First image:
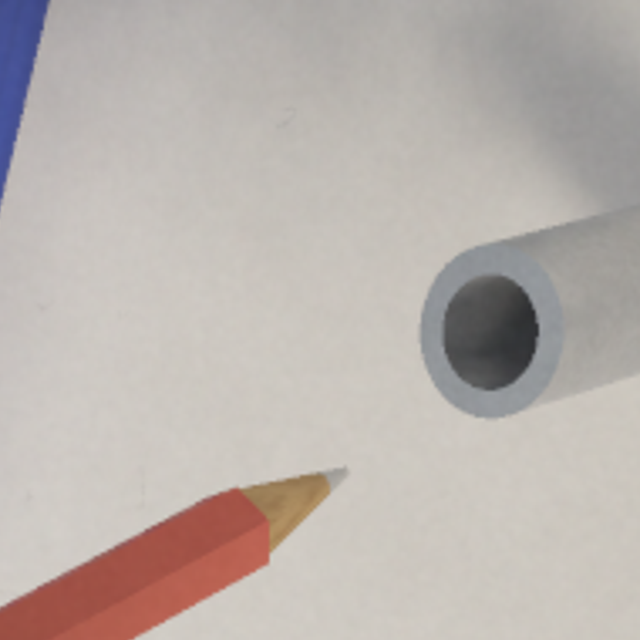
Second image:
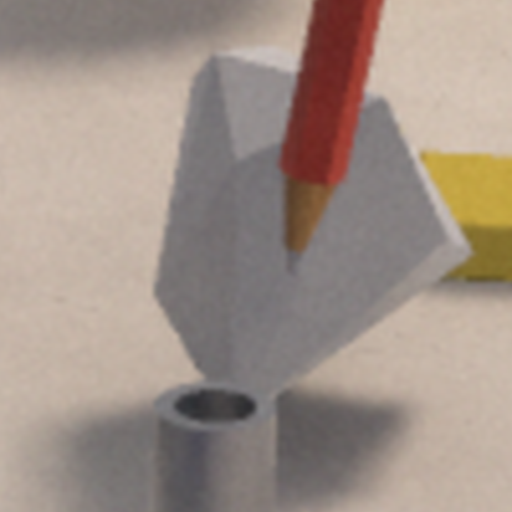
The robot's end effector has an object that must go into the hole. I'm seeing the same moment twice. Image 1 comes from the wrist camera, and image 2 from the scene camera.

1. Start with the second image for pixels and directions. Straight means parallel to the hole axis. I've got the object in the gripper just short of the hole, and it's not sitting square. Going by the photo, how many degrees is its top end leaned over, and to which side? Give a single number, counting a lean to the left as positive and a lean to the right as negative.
-9.5°

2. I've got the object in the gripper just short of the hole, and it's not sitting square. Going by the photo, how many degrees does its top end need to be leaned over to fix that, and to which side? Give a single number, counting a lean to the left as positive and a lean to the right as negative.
9.5°

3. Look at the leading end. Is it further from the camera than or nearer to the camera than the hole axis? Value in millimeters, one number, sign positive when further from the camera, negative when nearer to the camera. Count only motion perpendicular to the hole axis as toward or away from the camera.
0
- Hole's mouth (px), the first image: (489, 332)
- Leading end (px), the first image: (345, 471)
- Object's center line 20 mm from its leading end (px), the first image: (181, 560)
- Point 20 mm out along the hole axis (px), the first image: (333, 377)
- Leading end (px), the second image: (289, 273)
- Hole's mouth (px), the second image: (215, 406)
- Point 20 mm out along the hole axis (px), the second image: (220, 256)
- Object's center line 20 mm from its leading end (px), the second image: (322, 122)
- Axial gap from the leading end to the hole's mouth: 18 mm
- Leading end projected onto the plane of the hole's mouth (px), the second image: (284, 406)
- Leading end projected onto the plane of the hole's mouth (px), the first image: (481, 428)

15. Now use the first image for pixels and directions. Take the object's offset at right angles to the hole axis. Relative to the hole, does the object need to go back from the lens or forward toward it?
Forward toward the lens, 3 mm.

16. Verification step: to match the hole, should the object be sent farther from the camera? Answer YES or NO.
NO
